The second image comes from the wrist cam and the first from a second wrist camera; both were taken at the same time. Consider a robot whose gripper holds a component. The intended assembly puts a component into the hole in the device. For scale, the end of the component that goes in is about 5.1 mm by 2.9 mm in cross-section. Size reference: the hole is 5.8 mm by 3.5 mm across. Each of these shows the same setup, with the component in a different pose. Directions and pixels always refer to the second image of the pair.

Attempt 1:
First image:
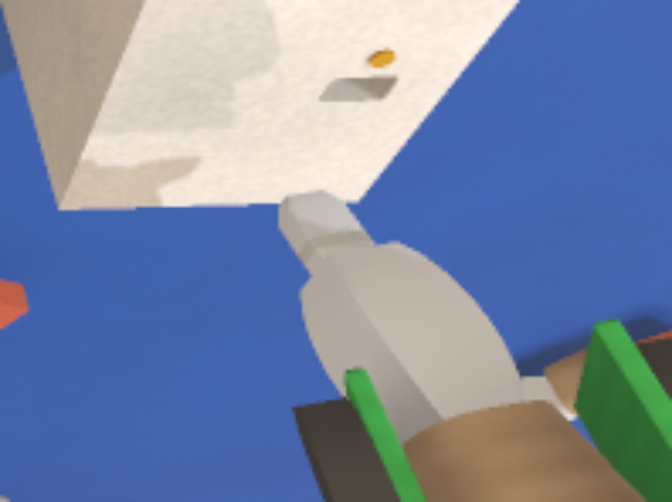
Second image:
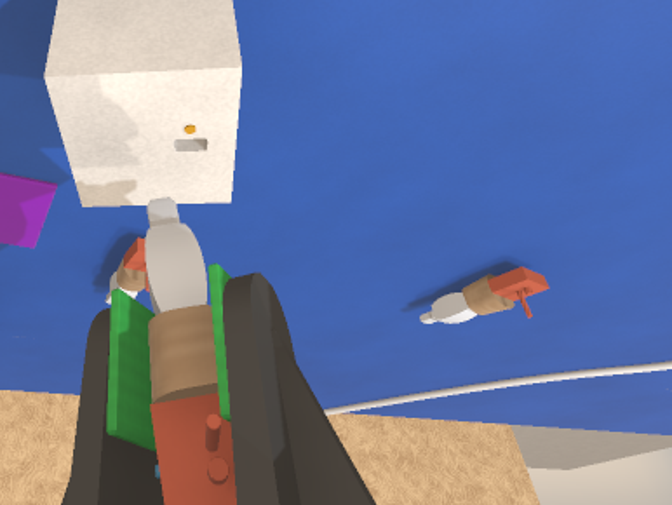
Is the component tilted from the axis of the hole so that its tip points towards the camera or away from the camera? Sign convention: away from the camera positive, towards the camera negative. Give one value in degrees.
+3

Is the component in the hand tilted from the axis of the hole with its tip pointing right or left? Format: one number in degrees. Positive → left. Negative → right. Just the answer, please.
+9

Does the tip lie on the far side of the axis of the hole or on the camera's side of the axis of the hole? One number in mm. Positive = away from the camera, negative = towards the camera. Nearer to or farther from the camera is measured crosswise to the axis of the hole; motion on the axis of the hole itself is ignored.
+5.7

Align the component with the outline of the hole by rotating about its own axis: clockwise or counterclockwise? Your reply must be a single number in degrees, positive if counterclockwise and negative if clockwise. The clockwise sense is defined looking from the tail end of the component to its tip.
+1

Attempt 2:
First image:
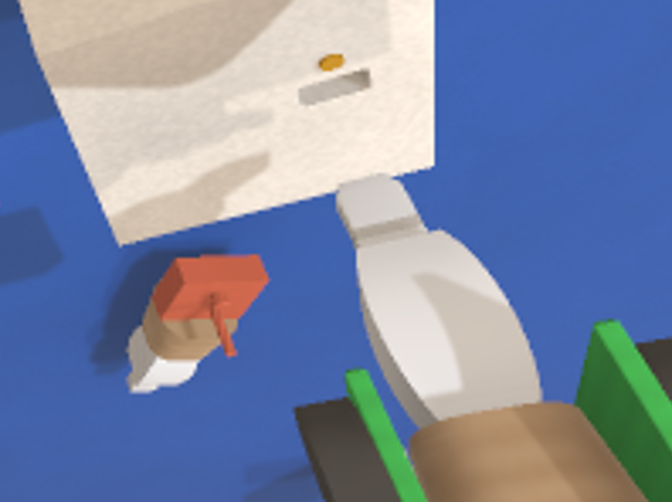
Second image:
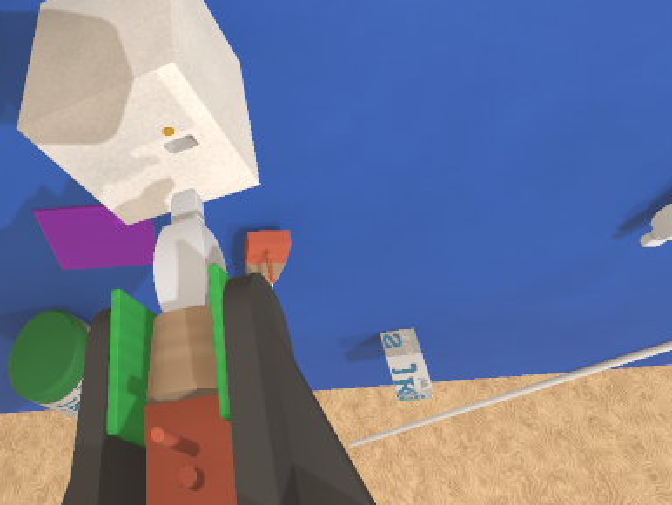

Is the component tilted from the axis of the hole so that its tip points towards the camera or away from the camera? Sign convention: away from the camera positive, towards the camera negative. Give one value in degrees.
0

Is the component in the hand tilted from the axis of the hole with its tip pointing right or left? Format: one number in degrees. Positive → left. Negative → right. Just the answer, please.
0

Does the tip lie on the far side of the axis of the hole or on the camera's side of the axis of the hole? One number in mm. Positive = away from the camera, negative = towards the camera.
+3.3

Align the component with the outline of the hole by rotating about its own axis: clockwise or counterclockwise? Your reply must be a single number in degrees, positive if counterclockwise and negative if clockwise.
0

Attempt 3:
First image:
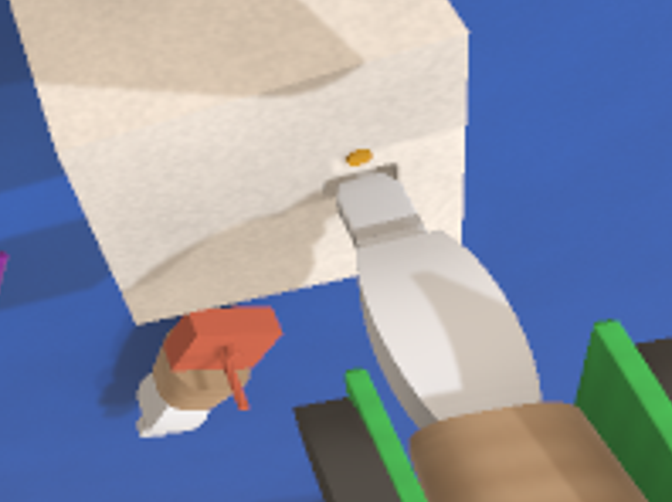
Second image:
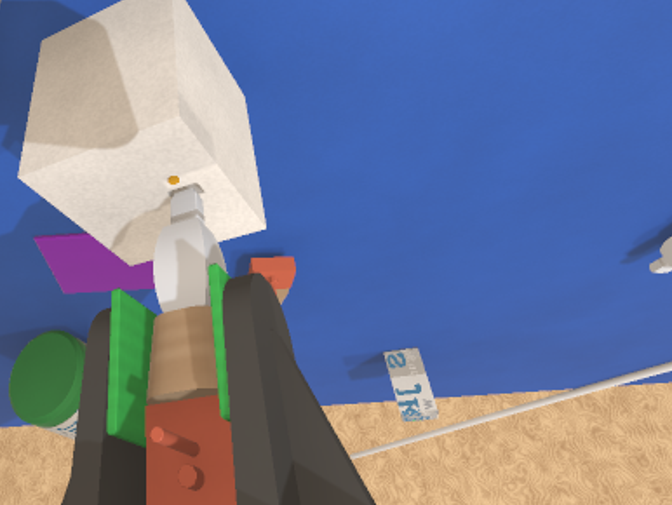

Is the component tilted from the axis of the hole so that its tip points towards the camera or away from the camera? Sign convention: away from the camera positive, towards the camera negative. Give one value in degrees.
0

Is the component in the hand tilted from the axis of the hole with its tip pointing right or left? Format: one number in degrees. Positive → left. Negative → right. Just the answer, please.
0

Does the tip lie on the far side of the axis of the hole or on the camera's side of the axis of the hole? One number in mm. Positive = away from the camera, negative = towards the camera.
0.0

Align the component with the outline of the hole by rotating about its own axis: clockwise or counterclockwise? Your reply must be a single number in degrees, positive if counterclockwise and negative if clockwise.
0
